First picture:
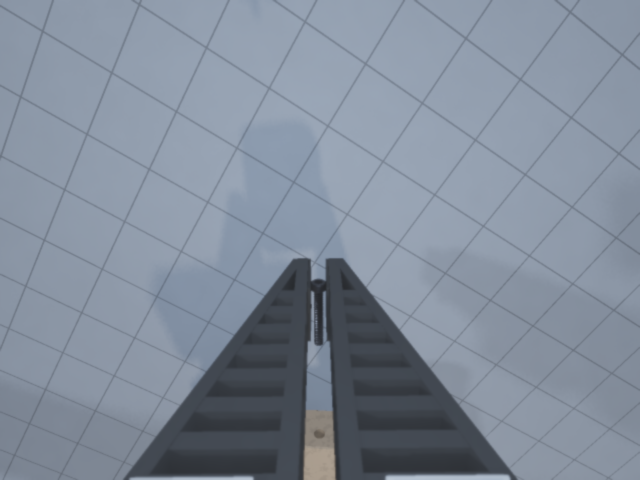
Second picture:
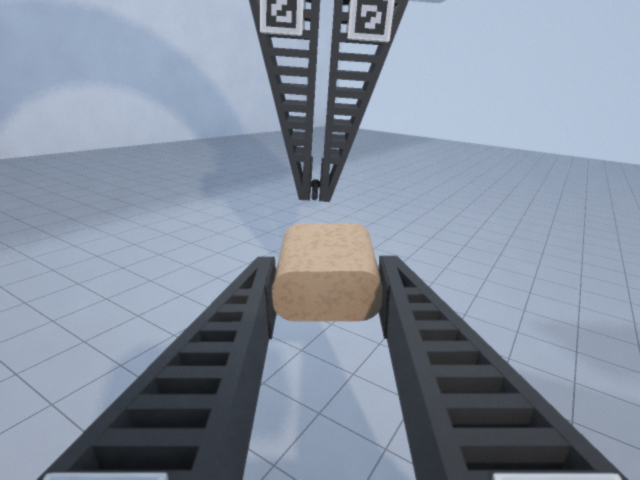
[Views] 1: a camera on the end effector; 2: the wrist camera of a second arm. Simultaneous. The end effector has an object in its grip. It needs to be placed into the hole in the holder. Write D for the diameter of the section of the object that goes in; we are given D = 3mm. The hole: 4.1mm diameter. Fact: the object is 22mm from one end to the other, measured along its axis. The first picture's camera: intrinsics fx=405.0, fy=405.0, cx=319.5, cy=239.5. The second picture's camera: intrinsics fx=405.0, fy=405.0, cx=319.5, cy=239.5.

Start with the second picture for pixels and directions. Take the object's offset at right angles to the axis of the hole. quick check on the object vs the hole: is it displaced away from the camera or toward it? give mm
toward the camera, 1 mm
